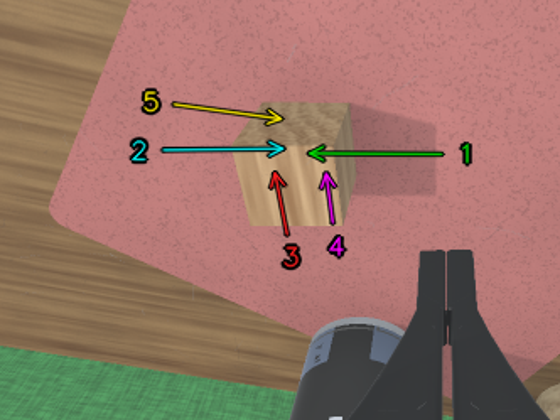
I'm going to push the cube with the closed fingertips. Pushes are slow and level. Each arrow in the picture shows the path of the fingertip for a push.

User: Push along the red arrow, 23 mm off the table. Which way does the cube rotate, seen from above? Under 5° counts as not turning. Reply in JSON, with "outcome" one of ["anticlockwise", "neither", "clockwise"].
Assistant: {"outcome": "clockwise"}
